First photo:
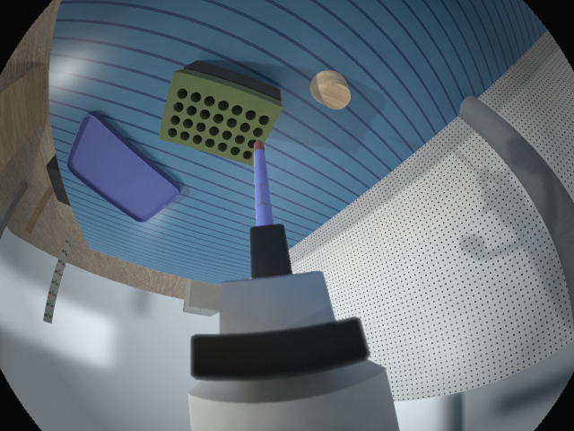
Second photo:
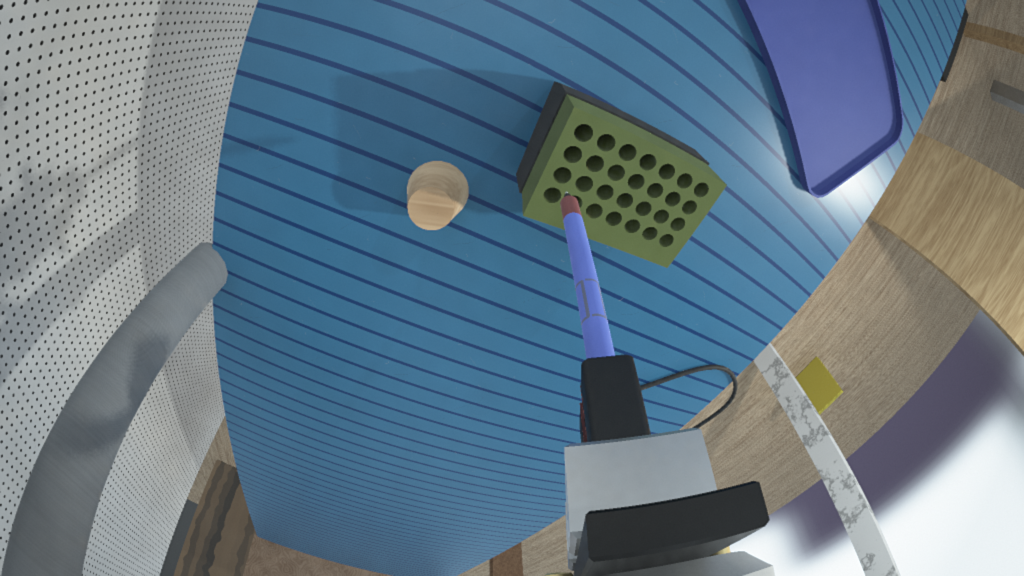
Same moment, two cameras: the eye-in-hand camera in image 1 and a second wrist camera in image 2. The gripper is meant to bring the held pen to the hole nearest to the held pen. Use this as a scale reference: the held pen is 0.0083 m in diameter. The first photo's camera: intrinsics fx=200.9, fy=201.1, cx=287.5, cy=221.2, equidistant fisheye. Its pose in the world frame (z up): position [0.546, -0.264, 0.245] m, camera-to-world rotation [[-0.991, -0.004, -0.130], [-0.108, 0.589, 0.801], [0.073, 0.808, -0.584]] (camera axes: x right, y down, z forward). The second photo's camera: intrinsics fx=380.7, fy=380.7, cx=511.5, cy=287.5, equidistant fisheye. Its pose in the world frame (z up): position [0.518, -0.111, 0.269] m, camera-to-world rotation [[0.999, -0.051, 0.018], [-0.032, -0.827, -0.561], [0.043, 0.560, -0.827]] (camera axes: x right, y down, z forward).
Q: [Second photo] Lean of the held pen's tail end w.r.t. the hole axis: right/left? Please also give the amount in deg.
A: 0 deg

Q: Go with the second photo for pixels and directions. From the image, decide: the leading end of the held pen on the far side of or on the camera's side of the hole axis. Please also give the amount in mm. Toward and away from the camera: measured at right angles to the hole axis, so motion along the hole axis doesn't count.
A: 0.4 mm to the far side
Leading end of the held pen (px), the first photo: (258, 139)
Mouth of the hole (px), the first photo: (258, 132)
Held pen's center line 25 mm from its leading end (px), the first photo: (259, 153)
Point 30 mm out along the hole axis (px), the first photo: (258, 145)
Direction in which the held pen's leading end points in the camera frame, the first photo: [-0.15, -0.72, 0.67]
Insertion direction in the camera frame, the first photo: [-0.14, -0.72, 0.68]
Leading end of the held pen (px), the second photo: (566, 192)
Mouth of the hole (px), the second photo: (562, 175)
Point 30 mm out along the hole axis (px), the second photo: (569, 202)
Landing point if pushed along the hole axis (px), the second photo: (562, 176)
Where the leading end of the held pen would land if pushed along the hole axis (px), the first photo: (258, 132)
